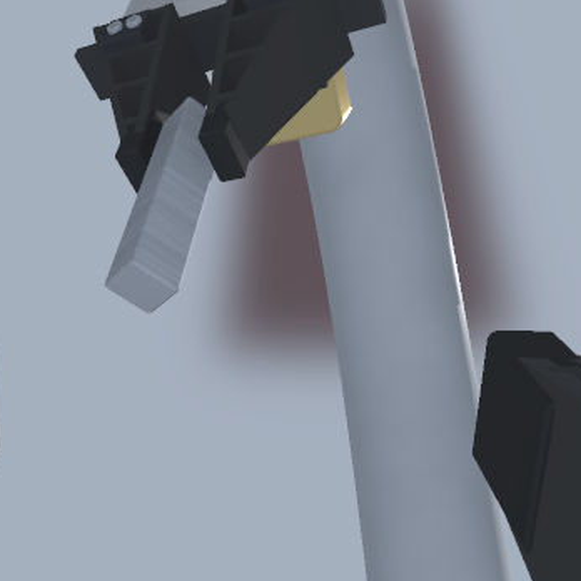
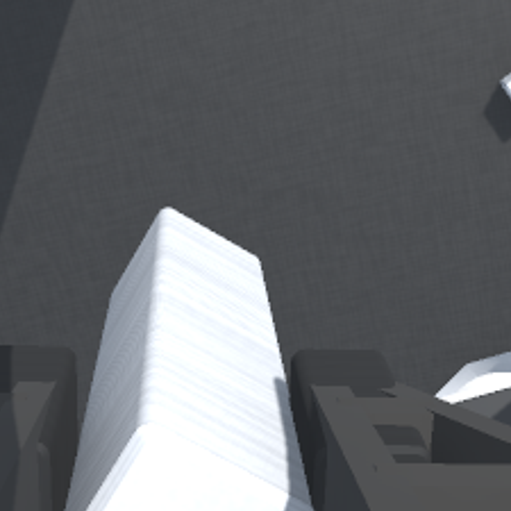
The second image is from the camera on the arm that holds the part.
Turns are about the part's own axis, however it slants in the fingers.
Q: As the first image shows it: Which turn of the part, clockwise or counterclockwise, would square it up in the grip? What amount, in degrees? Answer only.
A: 29° clockwise
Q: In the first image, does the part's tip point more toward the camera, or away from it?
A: toward
